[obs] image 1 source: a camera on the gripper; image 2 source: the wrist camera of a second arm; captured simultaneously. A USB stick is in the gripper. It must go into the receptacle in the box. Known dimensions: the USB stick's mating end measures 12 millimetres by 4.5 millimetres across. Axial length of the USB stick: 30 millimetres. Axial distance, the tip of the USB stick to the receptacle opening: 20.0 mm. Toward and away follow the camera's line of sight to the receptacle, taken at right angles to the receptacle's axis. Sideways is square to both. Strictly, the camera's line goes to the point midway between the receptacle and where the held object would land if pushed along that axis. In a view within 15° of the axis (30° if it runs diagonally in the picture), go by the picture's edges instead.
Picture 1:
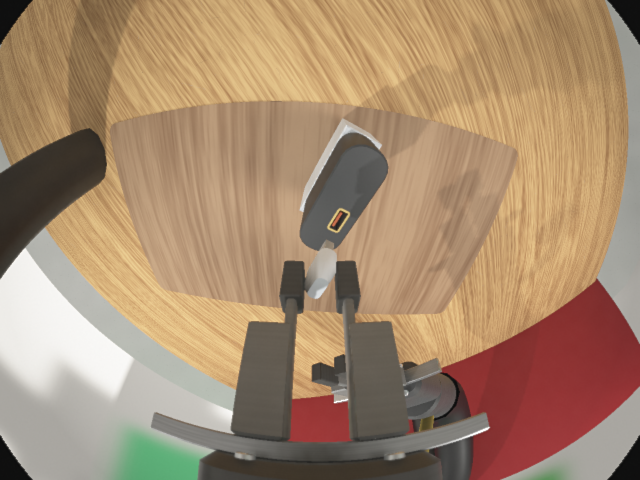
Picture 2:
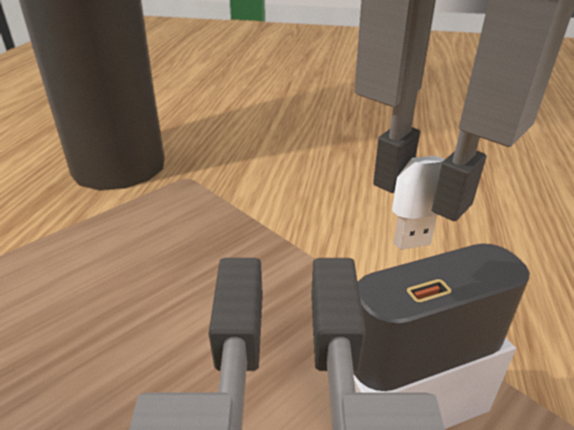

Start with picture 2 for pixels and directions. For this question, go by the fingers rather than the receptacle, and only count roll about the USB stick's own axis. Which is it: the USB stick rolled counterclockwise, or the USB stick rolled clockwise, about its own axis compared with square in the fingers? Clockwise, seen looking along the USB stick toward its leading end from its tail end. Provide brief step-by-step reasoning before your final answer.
Across its leading end, its midline runs from [396, 247] to [427, 241]
Square in the fingers, that would run from [403, 250] to [420, 238]
So it's rolled about 27° clockwise
Final answer: clockwise
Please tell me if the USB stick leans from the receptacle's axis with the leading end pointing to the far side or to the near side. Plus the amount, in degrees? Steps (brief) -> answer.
If it were straight, the USB stick would be seen about 53° from end-on
It's seen about 62° from end-on
Its tail end leans 62 - 53 = 9° to the far side, so its leading end points to the near side
Final answer: near side, 9°
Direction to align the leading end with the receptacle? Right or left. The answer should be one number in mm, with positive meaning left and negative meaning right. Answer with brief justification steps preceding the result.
Leading end at [412, 244], receptacle at [429, 290]
Gap along the axis ≈ 20.0 mm
Pushed straight in, it lands at [403, 288]
Its miss has a component of 25.6 px left
Scale that way ≈ 2.96 px/mm
Offset = 25.6 / 2.96 = 8.6 mm
Final answer: -8.6
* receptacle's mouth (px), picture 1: [338, 220]
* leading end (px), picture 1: [324, 250]
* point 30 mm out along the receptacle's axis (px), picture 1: [340, 255]
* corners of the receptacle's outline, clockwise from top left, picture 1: [340, 209], [348, 213], [337, 231], [328, 227]
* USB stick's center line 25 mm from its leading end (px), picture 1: [318, 281]
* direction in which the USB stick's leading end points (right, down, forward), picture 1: [0.10, -0.45, 0.89]
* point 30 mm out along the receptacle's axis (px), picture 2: [445, 221]
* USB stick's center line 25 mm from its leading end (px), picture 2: [425, 173]
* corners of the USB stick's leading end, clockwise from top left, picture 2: [392, 243], [423, 238], [431, 244], [400, 250]
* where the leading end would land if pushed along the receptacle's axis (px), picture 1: [325, 228]
